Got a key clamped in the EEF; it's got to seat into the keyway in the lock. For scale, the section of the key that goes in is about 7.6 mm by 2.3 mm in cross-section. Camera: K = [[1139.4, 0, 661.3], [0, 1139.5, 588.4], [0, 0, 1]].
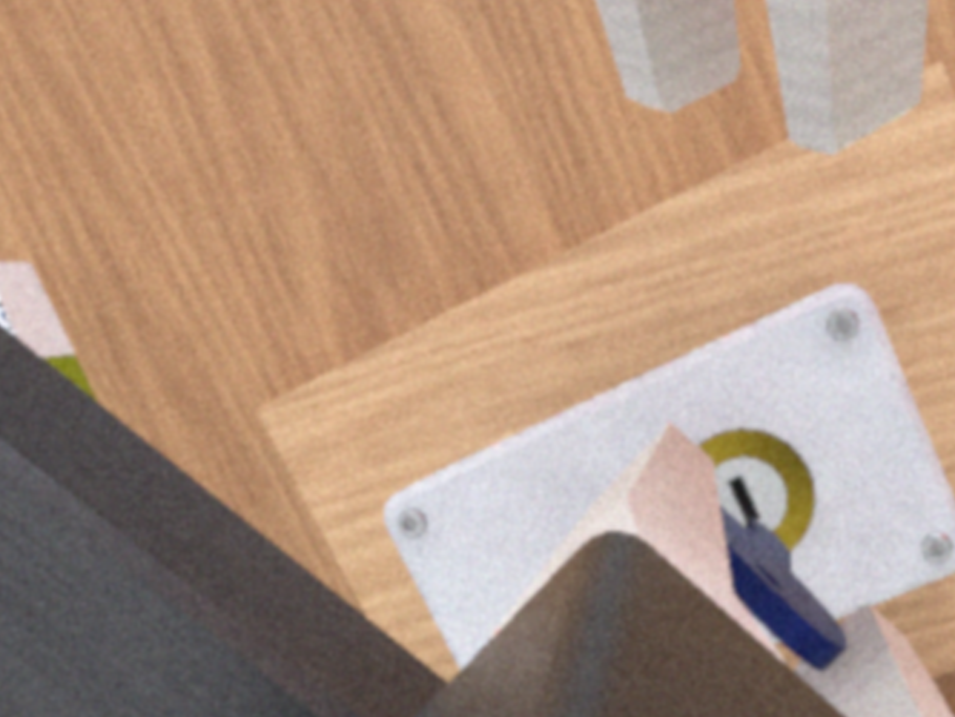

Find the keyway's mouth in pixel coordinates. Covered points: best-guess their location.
[744, 499]

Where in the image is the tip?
[765, 536]

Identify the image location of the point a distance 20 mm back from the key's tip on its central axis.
[762, 556]

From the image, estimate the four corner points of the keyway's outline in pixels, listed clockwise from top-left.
[726, 480], [741, 474], [761, 518], [746, 525]

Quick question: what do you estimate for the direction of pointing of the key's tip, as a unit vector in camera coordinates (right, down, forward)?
[0.11, -0.16, 0.98]

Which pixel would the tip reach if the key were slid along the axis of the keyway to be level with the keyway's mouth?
[775, 493]

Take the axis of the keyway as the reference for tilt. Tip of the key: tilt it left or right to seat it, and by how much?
Right by 1.7°

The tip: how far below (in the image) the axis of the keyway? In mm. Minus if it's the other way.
-1

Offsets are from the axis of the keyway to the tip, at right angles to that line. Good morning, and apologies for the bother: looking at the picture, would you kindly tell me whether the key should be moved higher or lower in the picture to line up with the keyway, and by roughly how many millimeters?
Lower, by 1 mm

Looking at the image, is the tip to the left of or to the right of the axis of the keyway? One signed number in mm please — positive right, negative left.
5

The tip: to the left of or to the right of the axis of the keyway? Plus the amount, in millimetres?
5 mm right

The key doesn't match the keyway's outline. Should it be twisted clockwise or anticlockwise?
clockwise

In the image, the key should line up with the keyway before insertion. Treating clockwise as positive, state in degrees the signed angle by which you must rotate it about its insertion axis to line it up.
+22.2°

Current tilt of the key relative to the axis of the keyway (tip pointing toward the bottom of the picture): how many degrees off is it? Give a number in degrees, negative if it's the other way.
6.3

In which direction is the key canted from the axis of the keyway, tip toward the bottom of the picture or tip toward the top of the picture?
Down
